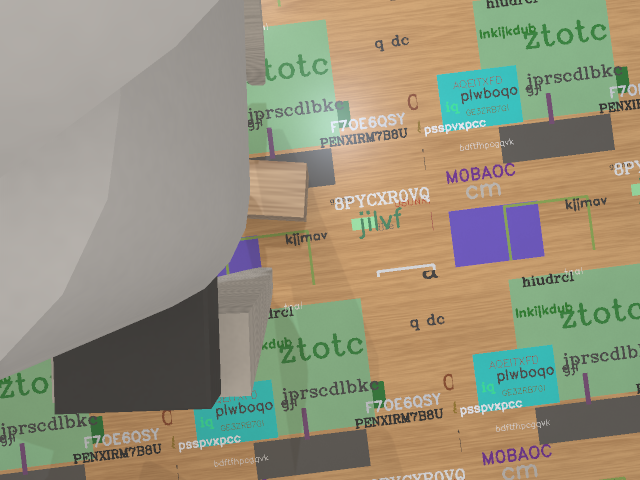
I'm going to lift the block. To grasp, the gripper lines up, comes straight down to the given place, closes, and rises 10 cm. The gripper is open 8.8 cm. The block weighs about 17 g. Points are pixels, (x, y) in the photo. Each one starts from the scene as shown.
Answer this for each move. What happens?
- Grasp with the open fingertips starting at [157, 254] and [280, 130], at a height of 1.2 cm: It slips out as the fingers close.
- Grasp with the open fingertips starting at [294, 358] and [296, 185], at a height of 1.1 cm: A finger hits the block on the way in.
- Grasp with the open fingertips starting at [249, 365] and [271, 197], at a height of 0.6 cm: A finger hits the block on the way in.
